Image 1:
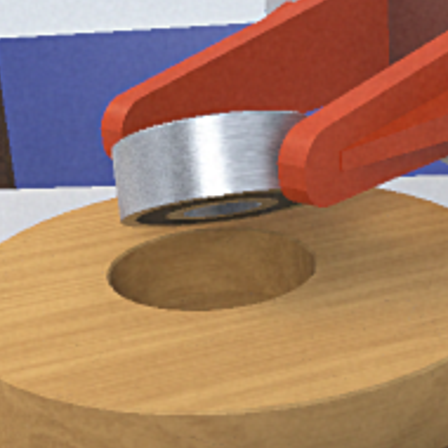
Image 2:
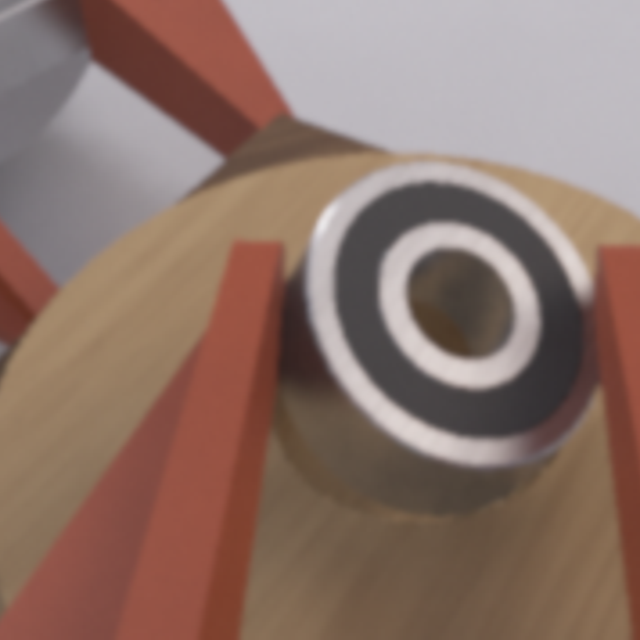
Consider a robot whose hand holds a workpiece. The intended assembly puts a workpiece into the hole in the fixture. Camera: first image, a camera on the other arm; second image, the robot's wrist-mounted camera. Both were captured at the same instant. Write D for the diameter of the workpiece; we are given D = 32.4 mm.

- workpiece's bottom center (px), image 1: (222, 209)
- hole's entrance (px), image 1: (211, 265)
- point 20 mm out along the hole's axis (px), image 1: (201, 144)
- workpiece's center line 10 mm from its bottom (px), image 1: (213, 147)
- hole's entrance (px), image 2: (420, 392)
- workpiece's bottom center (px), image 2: (419, 355)
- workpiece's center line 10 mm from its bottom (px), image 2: (454, 309)
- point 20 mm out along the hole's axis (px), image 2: (421, 245)
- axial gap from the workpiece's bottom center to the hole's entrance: 8.5 mm
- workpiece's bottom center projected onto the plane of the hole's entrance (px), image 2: (419, 416)
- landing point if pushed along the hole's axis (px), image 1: (225, 258)
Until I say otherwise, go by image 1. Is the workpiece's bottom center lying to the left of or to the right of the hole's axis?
right
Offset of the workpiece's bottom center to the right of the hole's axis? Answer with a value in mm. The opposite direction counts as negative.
2.4
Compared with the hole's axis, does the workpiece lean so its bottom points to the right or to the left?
right
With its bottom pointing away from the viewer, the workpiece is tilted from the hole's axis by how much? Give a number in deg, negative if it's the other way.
-28
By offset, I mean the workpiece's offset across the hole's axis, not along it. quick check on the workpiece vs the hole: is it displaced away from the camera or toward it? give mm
away from the camera, 2.4 mm
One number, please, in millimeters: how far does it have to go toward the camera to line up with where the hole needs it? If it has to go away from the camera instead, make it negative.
+2.4 mm
